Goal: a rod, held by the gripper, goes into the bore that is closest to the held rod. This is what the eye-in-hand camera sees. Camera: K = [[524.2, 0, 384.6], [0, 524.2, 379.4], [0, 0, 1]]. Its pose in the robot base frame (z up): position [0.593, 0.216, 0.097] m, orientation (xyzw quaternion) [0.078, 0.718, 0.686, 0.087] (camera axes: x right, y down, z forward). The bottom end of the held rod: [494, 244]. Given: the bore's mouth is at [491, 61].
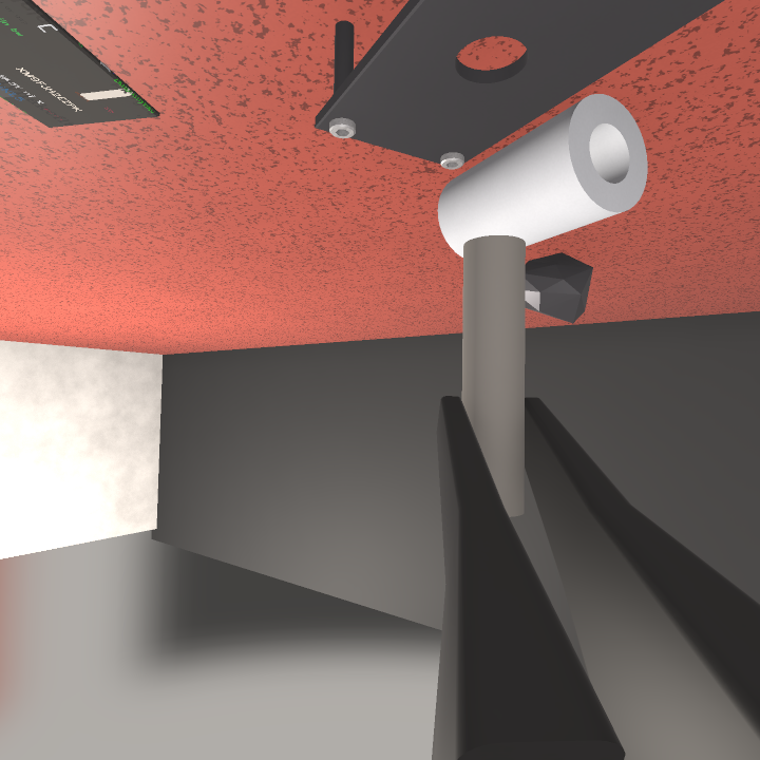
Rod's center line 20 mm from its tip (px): [493, 341]
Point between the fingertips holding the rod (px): [487, 414]
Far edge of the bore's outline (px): [491, 83]
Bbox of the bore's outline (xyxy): [454, 36, 528, 83]
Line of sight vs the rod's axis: 73.2 degrees
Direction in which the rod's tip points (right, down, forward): [0.02, -1.00, 0.04]
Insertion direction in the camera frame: [0.02, -1.00, 0.04]
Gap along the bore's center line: 39 mm
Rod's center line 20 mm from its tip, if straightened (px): [493, 341]
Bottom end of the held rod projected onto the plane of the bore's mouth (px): [495, 61]

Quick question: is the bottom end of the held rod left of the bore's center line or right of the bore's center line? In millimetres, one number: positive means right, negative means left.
+1

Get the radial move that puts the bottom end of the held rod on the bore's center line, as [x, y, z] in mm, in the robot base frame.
[0.9, -0.3, 0.0]

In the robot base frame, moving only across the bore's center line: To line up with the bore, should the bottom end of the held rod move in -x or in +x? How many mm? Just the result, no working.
1 mm +x

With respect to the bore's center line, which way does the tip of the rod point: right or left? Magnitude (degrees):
0.0 degrees

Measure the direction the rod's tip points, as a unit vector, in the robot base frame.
[0.00, 0.00, -1.00]
